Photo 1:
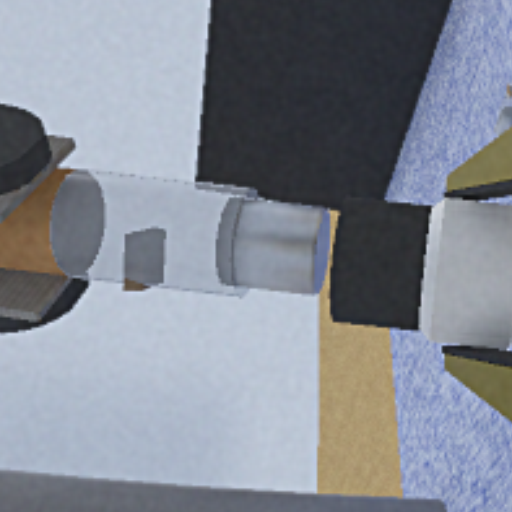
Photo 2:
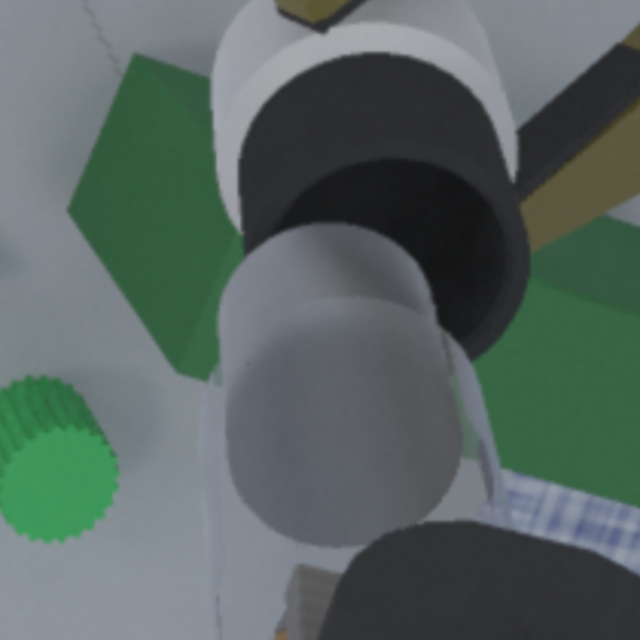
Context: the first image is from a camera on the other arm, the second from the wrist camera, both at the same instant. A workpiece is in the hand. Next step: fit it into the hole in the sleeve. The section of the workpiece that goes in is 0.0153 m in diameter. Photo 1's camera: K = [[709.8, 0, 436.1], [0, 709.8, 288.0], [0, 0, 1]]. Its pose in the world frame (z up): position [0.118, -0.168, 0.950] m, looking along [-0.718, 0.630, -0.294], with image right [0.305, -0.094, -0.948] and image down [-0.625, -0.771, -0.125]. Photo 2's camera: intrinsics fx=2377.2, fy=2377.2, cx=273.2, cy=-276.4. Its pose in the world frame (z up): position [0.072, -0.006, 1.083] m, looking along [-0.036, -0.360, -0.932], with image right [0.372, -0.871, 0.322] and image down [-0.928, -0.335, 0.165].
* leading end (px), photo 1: (322, 252)
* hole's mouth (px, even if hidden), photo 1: (341, 259)
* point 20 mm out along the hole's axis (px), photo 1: (221, 246)
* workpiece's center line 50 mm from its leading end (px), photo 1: (34, 218)
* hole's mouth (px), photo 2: (388, 268)
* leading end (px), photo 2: (324, 313)
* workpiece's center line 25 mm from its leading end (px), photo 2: (359, 535)
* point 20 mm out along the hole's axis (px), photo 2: (421, 433)
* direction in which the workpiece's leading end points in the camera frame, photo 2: [-0.06, -0.31, 0.95]
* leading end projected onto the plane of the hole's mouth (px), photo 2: (320, 282)
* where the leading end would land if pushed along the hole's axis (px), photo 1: (346, 254)
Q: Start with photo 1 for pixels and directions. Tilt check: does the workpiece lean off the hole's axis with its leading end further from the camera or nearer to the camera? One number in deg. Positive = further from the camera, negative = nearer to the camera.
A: 1
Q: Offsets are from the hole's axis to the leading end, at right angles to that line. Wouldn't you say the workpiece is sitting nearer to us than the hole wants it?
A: No
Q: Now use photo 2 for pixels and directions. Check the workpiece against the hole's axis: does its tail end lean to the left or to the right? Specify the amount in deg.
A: 0°
